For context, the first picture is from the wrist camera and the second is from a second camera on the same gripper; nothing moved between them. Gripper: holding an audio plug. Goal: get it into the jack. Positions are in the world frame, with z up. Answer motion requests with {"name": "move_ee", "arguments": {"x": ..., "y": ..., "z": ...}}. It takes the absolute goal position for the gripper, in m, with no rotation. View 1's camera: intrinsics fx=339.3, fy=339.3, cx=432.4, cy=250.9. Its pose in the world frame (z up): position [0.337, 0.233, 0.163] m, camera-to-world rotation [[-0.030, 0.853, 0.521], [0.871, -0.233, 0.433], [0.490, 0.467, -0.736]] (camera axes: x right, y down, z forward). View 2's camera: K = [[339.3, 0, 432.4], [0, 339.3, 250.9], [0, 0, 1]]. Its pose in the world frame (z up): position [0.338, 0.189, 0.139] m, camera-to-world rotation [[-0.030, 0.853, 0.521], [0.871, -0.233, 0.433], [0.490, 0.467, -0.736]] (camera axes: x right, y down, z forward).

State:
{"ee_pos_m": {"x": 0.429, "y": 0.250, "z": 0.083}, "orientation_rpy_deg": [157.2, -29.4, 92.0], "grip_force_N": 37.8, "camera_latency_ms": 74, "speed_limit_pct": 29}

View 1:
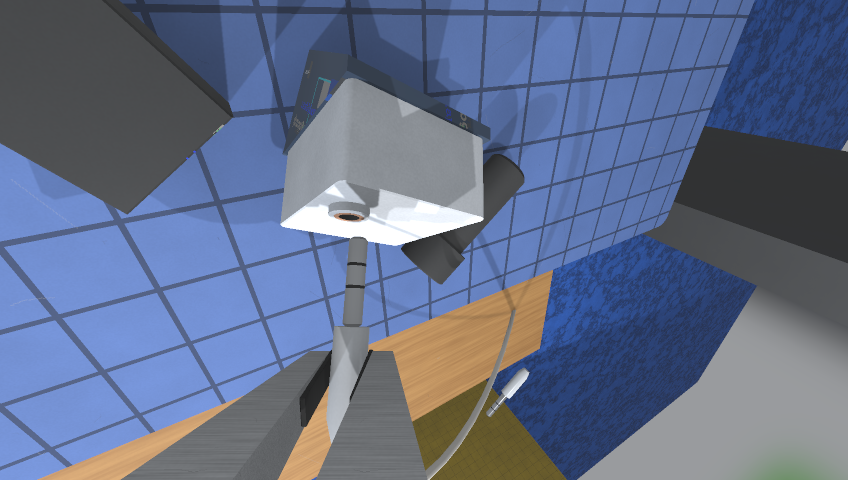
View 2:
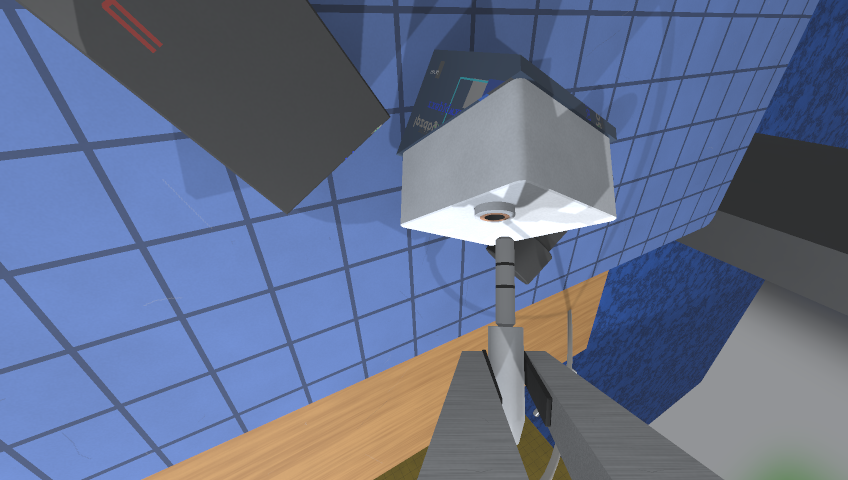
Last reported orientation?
[157.2, -29.4, 92.0]
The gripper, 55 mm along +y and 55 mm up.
{"name": "move_ee", "arguments": {"x": 0.429, "y": 0.305, "z": 0.138}}
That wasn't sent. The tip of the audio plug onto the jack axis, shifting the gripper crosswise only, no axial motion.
{"name": "move_ee", "arguments": {"x": 0.428, "y": 0.246, "z": 0.082}}
